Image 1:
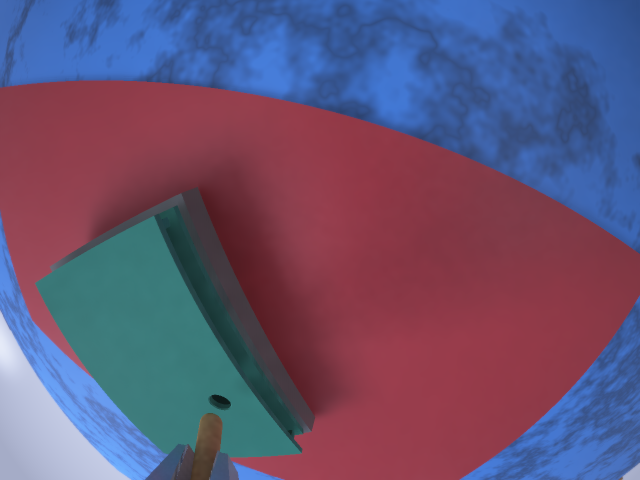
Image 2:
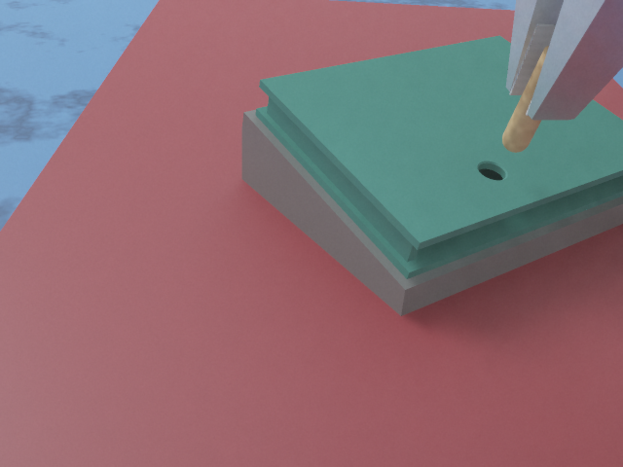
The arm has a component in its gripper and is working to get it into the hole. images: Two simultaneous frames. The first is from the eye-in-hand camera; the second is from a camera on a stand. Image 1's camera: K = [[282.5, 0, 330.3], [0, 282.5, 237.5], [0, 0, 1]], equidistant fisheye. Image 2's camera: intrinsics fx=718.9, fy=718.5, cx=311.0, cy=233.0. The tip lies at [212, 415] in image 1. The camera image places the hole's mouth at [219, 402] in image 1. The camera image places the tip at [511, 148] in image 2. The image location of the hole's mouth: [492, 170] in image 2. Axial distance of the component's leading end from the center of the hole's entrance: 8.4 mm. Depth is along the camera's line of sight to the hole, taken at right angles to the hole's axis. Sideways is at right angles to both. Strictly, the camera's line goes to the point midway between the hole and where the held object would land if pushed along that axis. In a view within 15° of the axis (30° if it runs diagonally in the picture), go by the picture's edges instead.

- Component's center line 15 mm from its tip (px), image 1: [207, 451]
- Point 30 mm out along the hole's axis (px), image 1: [196, 469]
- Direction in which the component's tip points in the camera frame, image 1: [-0.16, -0.35, 0.92]
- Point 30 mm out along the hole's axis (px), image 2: [528, 83]
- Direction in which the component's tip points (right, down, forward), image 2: [-0.15, 0.63, 0.77]
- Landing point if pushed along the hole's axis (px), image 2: [501, 171]
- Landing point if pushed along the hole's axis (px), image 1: [218, 397]
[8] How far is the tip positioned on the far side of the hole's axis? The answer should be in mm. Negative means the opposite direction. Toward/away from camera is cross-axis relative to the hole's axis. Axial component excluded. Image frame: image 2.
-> 1.5
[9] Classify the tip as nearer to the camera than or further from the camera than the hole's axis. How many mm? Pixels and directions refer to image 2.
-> 1.5 mm further
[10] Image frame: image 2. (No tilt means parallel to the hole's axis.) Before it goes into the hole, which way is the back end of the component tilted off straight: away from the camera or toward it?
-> The back end is tilted 8° toward the camera.
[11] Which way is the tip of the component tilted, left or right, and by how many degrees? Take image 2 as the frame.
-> Left, 3 degrees
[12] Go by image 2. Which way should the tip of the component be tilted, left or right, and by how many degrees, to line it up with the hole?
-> Right, 3 degrees
